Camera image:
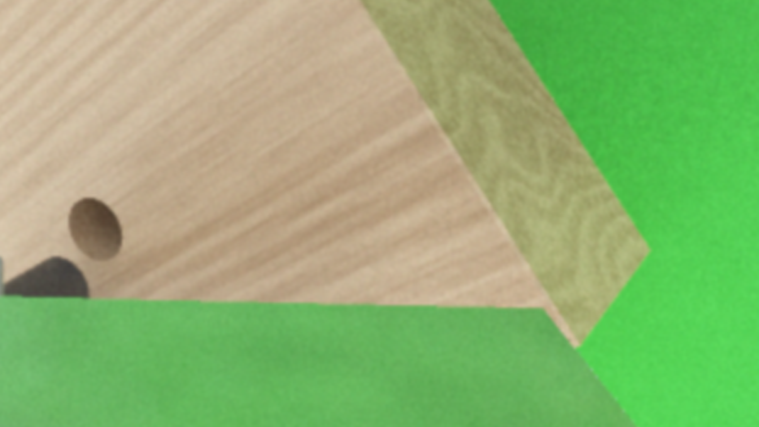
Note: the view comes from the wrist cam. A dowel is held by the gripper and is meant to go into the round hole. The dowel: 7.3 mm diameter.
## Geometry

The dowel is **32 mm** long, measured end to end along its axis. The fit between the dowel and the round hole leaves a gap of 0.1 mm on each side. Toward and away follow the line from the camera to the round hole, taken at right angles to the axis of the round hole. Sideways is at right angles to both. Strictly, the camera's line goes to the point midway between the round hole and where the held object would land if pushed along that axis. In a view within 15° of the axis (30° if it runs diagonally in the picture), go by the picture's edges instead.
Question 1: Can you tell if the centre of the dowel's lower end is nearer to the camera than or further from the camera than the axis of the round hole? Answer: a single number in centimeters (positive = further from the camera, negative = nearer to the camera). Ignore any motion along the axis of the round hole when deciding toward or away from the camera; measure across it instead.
0.50

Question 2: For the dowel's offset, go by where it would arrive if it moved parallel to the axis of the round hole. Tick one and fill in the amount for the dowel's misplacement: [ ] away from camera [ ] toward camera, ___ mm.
Away from camera, 5.0 mm

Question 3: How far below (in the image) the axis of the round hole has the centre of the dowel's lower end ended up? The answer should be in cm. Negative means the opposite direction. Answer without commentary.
0.38

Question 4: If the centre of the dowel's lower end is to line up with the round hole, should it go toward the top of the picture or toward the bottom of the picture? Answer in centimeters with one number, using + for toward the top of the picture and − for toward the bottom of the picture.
0.38

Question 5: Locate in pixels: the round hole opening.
x=95, y=229

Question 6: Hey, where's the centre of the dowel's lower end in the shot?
x=62, y=286

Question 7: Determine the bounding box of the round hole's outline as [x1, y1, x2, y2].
[68, 197, 122, 261]

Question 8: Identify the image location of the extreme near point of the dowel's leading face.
x=83, y=275

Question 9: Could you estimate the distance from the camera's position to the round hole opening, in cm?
12.9 cm

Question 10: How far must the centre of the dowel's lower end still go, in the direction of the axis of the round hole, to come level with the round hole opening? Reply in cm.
0.39 cm

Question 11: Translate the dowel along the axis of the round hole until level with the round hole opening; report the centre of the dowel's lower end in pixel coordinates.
x=83, y=274
